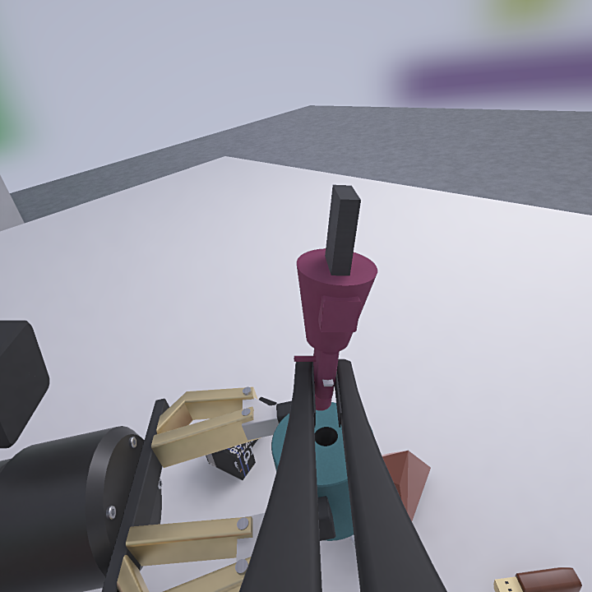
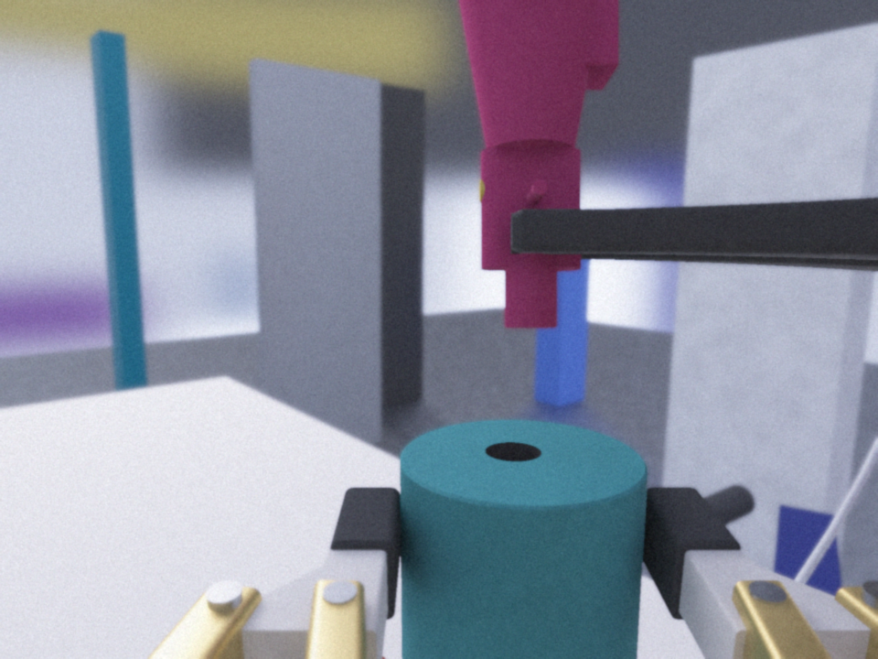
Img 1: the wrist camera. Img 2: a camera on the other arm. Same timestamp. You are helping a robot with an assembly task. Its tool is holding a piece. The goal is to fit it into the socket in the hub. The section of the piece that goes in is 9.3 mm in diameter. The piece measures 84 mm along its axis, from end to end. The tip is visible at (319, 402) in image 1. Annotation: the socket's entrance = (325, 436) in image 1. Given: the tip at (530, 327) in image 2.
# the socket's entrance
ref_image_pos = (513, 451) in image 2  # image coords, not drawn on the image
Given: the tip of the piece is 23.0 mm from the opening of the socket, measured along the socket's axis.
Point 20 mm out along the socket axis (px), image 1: (321, 402)
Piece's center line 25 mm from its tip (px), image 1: (325, 352)
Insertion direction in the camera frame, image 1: [0.13, 0.84, 0.52]
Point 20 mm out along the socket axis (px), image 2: (515, 343)
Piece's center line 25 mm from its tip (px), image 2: (530, 186)
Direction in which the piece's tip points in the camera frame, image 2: [0.00, 1.00, -0.02]
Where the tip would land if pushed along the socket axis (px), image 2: (527, 453)
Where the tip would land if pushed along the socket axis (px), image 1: (324, 441)

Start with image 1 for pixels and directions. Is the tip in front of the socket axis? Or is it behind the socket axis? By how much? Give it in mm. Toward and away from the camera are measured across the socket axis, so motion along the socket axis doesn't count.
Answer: 2.5 mm in front

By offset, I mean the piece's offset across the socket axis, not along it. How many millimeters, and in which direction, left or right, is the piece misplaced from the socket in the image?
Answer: 0.8 mm, left

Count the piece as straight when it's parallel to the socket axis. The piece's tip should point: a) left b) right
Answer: b

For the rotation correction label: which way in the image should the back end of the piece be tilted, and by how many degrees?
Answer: Left, 11°

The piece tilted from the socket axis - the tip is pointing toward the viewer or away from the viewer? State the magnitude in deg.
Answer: 0°
